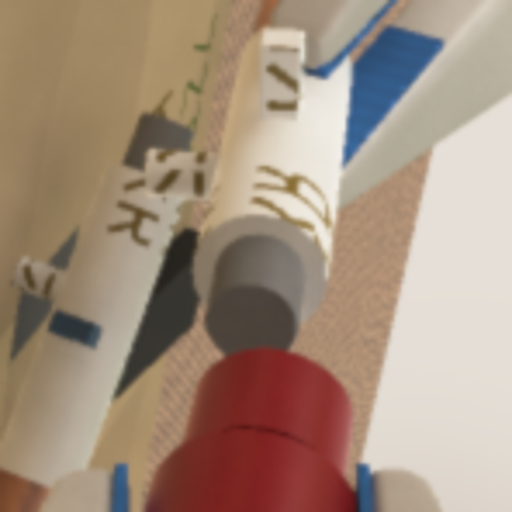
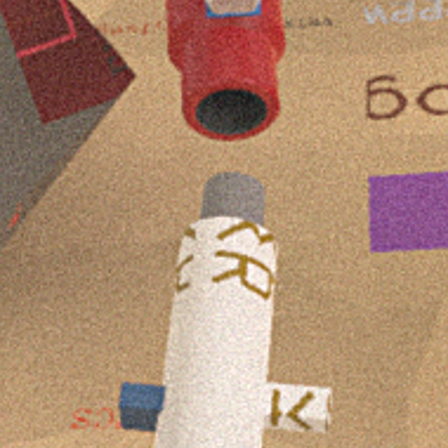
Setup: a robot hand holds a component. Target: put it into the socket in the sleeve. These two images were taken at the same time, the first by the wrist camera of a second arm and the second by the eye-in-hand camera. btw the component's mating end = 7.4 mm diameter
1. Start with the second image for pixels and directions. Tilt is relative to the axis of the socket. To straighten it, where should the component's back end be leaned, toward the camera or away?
It should be leaned toward the camera.
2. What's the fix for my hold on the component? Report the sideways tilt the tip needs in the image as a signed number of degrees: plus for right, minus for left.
-8.4°
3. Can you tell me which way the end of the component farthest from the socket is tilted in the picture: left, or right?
Left
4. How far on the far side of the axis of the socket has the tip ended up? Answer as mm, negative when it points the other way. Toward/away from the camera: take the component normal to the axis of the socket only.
3
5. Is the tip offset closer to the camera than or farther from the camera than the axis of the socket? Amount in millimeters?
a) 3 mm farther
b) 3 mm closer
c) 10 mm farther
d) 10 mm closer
a
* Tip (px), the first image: [251, 324]
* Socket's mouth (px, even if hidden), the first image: [273, 408]
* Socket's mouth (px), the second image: [231, 112]
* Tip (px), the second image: [234, 189]
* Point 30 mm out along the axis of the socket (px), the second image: [247, 328]
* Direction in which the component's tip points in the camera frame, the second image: [0.12, -0.75, 0.66]
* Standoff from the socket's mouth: 9 mm
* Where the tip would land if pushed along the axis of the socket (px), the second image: [230, 127]
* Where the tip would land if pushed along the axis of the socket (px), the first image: [233, 406]
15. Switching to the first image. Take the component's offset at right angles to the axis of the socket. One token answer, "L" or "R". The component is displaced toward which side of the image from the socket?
L
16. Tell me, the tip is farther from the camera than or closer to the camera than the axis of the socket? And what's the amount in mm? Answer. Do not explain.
1 mm farther
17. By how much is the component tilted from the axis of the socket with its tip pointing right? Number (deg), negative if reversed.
1.3
